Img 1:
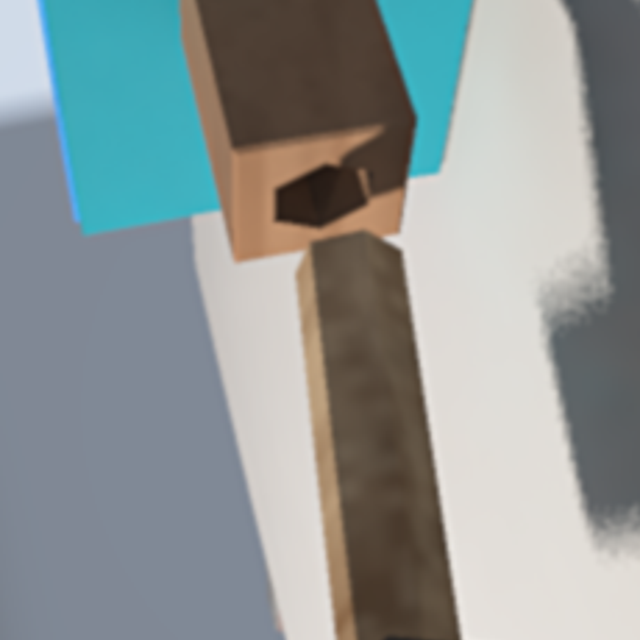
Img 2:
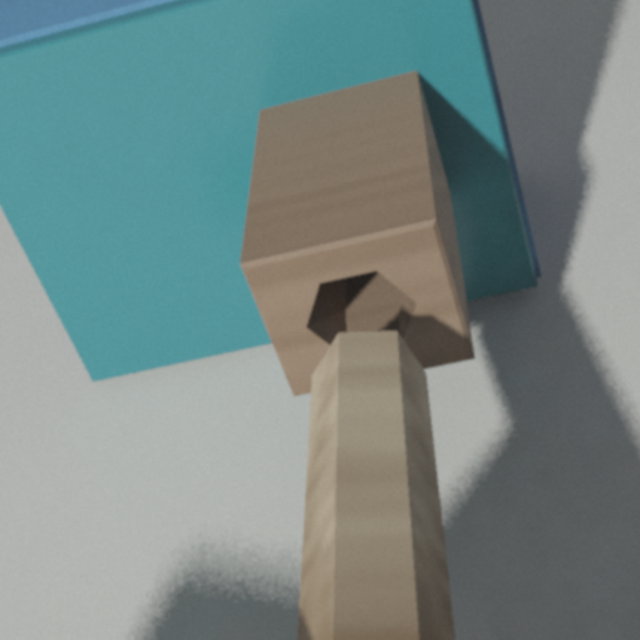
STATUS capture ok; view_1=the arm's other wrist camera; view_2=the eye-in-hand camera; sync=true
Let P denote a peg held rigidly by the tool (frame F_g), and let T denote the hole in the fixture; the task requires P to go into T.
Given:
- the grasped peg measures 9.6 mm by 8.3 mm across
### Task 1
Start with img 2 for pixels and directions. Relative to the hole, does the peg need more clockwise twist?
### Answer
No.

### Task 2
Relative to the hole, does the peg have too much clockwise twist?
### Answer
Yes.

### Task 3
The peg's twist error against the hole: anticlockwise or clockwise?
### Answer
The twist error is clockwise.

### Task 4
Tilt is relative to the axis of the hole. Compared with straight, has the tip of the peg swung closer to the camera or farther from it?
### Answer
farther

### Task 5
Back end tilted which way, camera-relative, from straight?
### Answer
Toward the camera.
